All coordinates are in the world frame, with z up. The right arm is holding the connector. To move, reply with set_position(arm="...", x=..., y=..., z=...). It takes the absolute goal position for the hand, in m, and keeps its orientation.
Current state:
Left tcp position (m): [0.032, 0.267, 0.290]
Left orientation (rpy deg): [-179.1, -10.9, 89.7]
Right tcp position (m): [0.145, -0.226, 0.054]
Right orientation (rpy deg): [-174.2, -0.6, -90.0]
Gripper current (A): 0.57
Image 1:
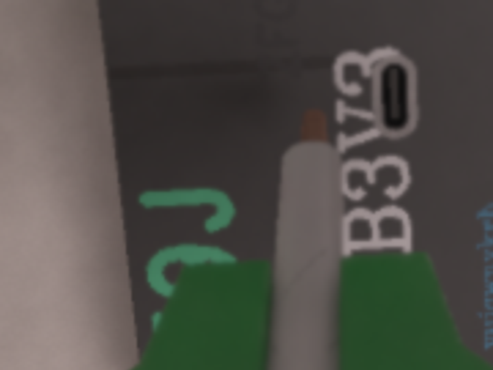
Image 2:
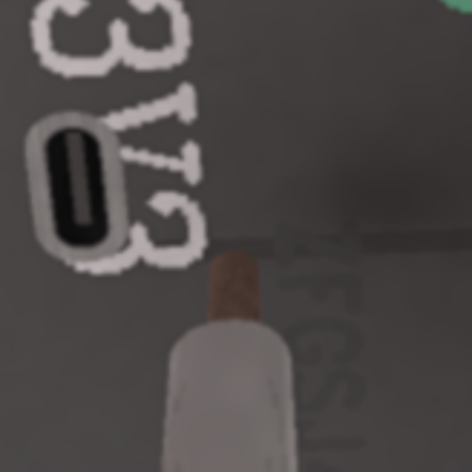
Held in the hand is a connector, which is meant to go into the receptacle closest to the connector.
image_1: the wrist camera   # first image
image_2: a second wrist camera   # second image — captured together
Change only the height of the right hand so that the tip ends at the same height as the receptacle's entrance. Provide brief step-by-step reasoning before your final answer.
Now at [0.145, -0.226, 0.054]
Move by [0.000, 0.000, -0.009]
x: 0.145 + 0.000 = 0.145
y: -0.226 + 0.000 = -0.226
z: 0.054 - 0.009 = 0.045
Answer: set_position(arm="right", x=0.145, y=-0.226, z=0.045)
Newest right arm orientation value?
[-174.2, -0.6, -90.0]
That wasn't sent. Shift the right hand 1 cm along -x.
set_position(arm="right", x=0.135, y=-0.226, z=0.054)
